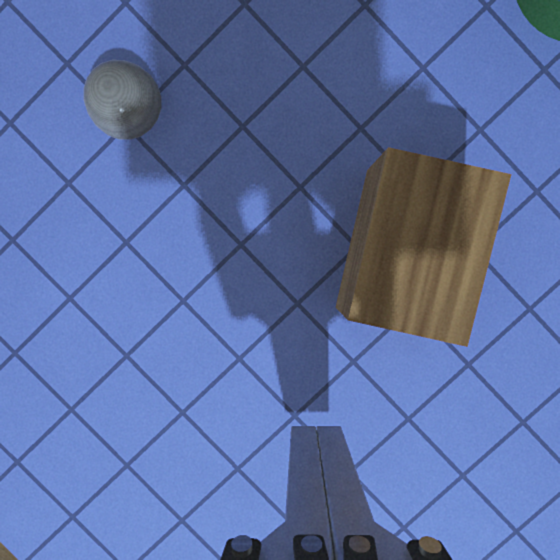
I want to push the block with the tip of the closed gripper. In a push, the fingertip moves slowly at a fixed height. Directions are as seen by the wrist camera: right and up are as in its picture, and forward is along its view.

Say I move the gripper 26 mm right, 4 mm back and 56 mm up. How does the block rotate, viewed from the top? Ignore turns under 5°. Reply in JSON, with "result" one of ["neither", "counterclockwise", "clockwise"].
{"result": "neither"}

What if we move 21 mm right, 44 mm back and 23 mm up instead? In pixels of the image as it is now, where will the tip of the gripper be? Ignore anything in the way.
(417, 444)

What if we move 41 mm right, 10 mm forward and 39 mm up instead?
(420, 342)
